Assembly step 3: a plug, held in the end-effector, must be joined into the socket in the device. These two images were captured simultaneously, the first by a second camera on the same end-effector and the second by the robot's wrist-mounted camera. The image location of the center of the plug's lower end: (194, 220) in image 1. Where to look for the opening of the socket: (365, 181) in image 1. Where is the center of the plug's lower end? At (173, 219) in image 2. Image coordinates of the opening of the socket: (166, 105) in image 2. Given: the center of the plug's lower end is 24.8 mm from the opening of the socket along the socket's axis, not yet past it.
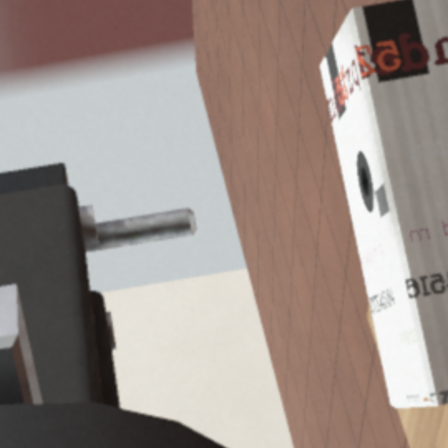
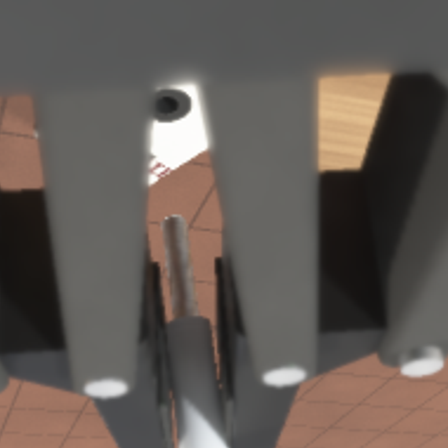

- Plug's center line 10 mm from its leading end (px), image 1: (125, 232)
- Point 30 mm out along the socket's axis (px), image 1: (156, 217)
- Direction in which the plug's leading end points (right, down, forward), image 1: [0.97, -0.16, -0.18]
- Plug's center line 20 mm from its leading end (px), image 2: (188, 337)
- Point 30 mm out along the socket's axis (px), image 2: (175, 255)
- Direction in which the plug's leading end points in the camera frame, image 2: [-0.13, -0.94, 0.33]
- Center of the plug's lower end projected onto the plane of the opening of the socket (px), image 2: (166, 95)
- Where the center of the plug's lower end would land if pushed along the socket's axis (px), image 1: (370, 191)
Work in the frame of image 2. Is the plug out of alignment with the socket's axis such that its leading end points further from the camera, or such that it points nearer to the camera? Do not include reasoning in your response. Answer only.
Nearer
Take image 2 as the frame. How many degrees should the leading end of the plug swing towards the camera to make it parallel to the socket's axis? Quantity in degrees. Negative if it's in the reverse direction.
-6
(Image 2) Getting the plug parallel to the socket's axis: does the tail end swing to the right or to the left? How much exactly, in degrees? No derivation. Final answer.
4° left
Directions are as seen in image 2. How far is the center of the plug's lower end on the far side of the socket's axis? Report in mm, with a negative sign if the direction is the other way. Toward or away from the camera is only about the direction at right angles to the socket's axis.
-2
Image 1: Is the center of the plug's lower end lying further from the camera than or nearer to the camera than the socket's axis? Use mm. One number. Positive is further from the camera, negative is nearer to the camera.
-2
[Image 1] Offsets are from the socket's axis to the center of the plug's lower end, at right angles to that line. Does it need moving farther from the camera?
Yes.
